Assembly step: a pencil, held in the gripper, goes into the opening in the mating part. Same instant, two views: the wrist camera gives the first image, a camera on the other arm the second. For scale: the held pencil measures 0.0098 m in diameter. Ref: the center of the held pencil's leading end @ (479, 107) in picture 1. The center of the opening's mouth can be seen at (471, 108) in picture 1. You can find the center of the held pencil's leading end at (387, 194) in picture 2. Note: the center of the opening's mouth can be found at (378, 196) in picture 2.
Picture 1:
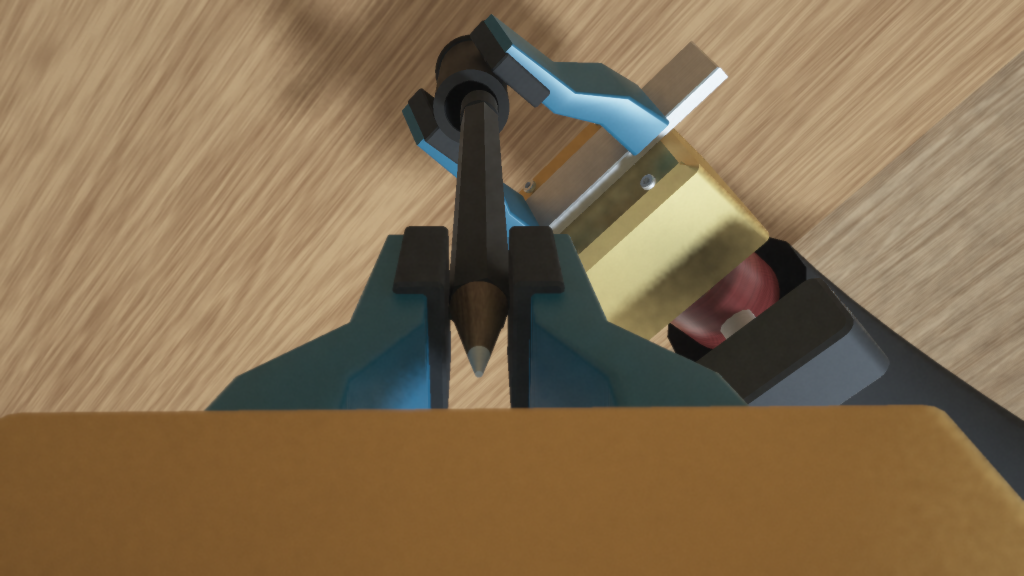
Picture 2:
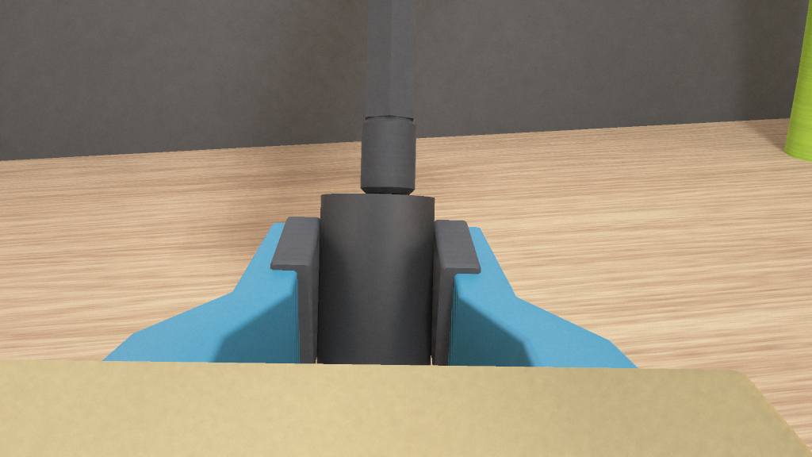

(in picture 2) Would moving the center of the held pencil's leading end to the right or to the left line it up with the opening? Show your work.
Leading end at (387, 194), opening at (378, 196)
Gap along the axis ≈ 0.4 mm
Pushed straight in, it lands at (387, 196)
Its miss has a component of 9.5 px to the right
Scale that way ≈ 5.55 px/mm
Offset = 9.5 / 5.55 = 1.7 mm
Answer: Left
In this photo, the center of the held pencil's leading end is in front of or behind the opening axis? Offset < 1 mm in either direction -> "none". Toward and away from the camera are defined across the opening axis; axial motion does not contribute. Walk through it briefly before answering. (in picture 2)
Picture 2: leading end at (387, 194), opening at (378, 196)
Picture 1: leading end at (479, 107), opening at (471, 108)
Let g be the gap along the axis, d the offset away from picture 2's camera, and s the offset to the right in picture 2
s ≈ 1.7 mm
In picture 2 it looks 0.5 mm out along the axis: 1.0 g - 0.05 d = 0.5
In picture 1 it looks 2.1 mm across the axis (right is positive): -0.74 d + 0.67 s = 2.1
Solving: g = 0.4 mm, d = -1.3 mm
Answer: In front
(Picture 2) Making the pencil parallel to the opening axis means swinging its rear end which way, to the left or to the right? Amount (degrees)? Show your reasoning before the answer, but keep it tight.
Leading end at (387, 194)
30 mm back along its center line: (391, 27)
If it were straight, that would be at (391, 27)
The difference has a component of 0.2 px to the left
At about 5.56 px/mm, that's 0.2 / 5.56 = 0.0 mm
Its rear end leans asin(0.0 / 30) = 0° that way
Answer: 0°
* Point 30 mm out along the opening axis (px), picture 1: (470, 139)
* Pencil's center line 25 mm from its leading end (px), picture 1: (479, 132)
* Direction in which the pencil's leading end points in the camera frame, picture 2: [-0.02, 1.00, -0.01]
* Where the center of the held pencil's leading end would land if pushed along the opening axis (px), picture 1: (479, 106)
